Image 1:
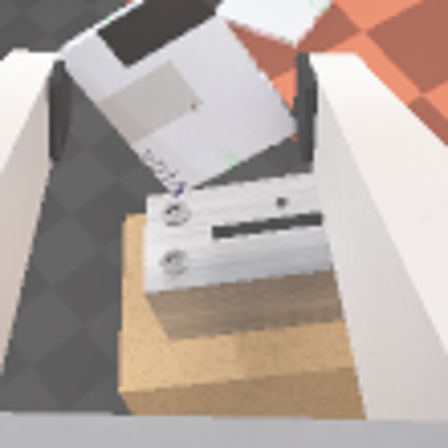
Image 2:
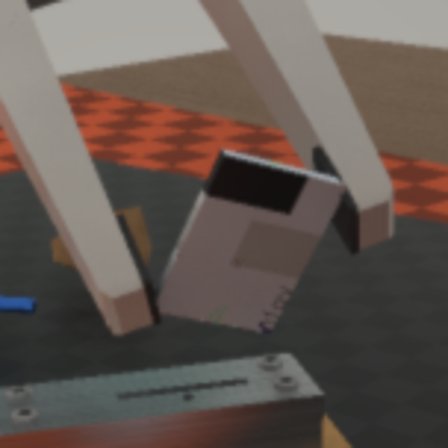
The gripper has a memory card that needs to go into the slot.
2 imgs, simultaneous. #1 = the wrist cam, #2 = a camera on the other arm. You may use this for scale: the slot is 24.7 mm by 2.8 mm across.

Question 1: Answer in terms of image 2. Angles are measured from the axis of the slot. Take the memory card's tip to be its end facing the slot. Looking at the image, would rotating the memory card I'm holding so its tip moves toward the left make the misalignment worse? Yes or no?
Yes
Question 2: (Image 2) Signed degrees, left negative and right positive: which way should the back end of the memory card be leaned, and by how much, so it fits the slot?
-24°
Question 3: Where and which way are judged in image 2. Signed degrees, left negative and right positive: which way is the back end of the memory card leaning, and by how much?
+24°
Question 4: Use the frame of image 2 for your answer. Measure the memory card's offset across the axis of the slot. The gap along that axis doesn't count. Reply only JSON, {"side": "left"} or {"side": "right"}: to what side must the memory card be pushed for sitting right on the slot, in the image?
{"side": "left"}
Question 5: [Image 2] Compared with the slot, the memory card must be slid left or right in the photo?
Left
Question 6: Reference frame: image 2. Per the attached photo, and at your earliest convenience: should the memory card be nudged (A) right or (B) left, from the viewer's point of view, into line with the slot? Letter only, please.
B
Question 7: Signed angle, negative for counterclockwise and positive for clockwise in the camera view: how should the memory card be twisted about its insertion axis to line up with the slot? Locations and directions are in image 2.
6°
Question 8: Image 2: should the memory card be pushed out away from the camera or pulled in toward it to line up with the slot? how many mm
pushed out away from the camera, 2.0 mm
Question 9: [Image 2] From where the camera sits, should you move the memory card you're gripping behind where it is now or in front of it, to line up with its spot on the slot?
Behind
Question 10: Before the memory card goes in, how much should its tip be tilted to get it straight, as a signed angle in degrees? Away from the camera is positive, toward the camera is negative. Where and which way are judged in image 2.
-11°
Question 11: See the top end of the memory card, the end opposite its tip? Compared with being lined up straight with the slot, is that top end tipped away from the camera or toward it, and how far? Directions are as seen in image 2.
Toward the camera, 11 degrees.
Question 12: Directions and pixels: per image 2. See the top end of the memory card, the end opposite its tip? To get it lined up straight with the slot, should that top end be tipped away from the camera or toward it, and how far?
Away from the camera, 11 degrees.
